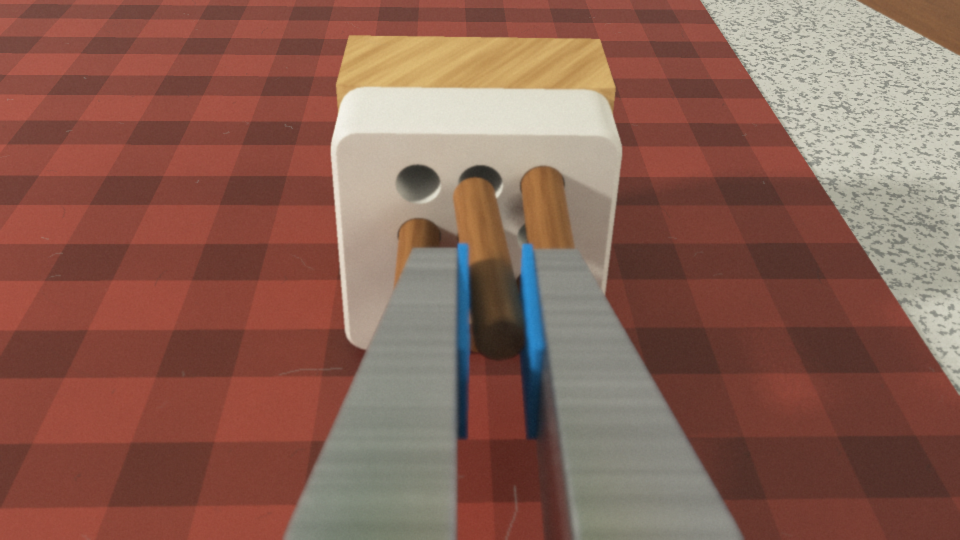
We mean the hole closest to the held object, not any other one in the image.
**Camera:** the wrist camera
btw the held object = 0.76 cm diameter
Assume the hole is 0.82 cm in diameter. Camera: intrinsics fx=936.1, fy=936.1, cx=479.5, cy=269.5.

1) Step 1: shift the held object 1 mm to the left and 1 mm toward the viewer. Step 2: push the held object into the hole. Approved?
No. That move goes the wrong way. Swing the held object's tail end 4° to the left and 3° away from the viewer, pivoting on its tip. Move the held object 1 mm to the right and 1 mm toward the viewer. Then guide it straight in.
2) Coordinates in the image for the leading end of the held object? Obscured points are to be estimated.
(474, 195)
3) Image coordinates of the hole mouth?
(480, 184)
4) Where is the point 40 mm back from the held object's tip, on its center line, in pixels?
(498, 324)
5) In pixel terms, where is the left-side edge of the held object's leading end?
(455, 196)
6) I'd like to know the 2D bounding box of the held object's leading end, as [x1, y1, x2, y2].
[455, 178, 492, 211]
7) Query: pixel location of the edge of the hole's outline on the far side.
(480, 204)
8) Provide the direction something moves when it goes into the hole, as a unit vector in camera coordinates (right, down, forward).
[-0.02, -0.58, 0.82]
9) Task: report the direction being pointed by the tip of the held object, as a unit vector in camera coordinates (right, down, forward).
[-0.09, -0.53, 0.84]
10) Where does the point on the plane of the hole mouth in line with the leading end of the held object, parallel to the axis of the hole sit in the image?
(473, 188)
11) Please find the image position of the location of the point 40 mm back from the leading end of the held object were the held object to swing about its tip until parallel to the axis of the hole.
(477, 338)
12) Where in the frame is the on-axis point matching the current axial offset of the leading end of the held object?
(480, 192)
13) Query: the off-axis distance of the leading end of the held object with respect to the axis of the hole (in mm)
1 mm
